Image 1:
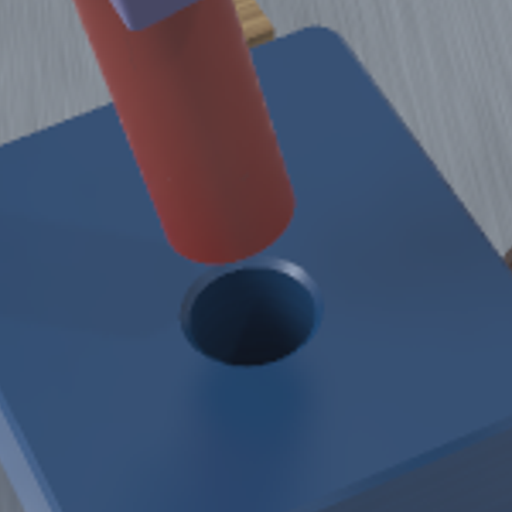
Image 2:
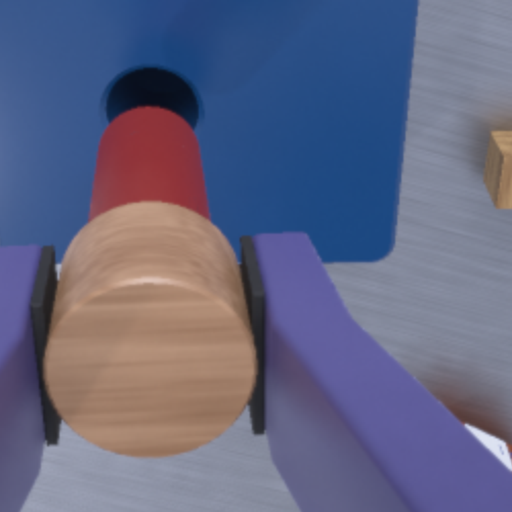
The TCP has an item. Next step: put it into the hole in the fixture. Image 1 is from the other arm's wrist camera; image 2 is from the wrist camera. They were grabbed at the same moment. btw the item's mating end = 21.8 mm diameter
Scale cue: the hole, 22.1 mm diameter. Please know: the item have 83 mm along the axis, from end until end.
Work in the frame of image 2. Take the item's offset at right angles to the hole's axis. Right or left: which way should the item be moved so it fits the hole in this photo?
left

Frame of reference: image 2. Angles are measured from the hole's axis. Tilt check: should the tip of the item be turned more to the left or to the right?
right

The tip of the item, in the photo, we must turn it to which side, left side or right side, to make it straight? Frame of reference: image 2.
right

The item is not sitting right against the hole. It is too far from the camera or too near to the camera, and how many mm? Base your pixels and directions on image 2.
Too near to the camera, by 1 mm.

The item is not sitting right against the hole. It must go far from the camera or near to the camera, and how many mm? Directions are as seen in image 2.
Far from the camera, by 1 mm.

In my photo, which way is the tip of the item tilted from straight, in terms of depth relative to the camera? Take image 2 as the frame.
Away from the camera

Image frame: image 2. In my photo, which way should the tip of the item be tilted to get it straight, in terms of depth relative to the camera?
Toward the camera

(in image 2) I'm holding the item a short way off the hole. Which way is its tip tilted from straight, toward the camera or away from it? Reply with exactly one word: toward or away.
away
